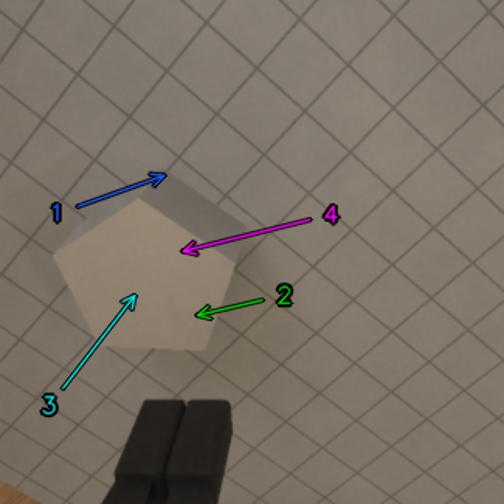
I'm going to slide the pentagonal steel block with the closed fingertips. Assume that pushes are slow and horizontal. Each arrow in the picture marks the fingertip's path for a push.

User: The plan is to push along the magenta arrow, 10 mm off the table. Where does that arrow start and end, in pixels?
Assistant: From (310, 219) to (183, 251)

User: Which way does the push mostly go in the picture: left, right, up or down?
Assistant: left

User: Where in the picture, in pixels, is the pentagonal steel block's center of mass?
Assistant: (157, 264)

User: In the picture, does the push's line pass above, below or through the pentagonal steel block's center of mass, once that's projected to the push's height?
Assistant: Through it

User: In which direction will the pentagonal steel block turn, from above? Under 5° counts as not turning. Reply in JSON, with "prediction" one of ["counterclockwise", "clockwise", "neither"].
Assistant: {"prediction": "neither"}
